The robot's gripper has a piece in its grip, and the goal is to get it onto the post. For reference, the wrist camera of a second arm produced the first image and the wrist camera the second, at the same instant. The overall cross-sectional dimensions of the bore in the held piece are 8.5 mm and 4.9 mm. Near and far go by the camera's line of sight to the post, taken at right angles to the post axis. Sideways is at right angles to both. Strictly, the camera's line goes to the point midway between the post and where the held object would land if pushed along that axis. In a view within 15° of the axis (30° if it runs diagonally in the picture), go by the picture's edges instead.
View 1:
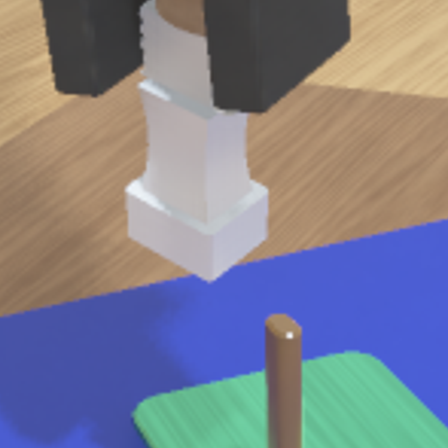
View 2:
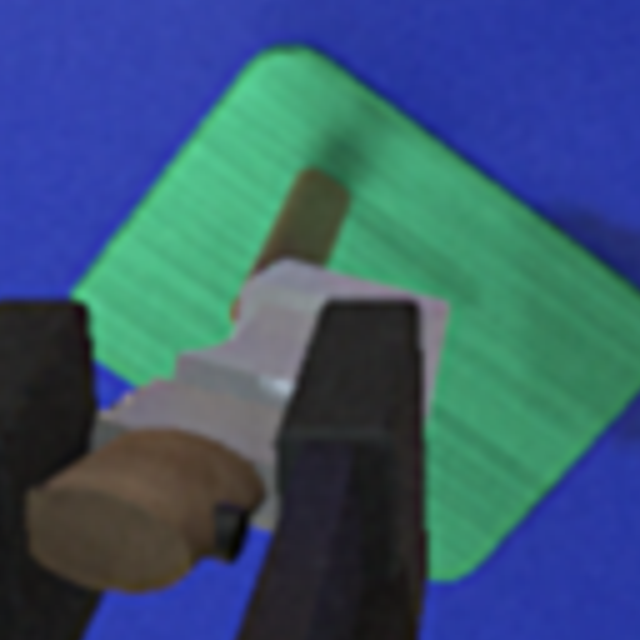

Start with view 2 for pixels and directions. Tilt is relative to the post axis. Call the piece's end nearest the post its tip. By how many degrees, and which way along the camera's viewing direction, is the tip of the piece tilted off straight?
8.1° away from the camera
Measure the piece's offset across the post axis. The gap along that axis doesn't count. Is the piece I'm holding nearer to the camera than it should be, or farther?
It's nearer than it should be.
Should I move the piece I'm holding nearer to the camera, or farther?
I should move it farther.
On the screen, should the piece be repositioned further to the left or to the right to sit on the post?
It should be repositioned further to the left.
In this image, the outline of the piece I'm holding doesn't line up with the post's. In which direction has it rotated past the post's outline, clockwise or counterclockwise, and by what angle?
Counterclockwise, 28.3°.
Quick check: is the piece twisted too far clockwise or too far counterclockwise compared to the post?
counterclockwise
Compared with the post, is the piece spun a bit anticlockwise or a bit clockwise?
anticlockwise
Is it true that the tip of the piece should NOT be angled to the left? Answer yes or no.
no
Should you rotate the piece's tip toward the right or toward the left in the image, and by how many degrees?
Toward the left, 13.8°
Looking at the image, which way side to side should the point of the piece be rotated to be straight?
Left
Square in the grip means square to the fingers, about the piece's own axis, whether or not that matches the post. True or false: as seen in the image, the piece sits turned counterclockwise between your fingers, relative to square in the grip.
False
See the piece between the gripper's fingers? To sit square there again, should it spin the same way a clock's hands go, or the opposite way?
It should spin the opposite way to a clock's hands, by 11.8°.
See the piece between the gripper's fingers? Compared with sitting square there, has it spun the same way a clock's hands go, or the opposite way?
It has spun the same way as a clock's hands, by 11.8°.
